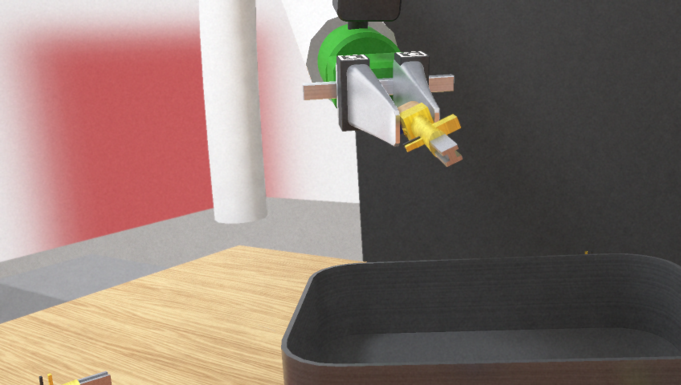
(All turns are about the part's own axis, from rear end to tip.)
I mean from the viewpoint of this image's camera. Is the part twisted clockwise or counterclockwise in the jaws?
counterclockwise
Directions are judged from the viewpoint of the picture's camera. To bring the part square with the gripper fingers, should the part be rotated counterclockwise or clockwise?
clockwise
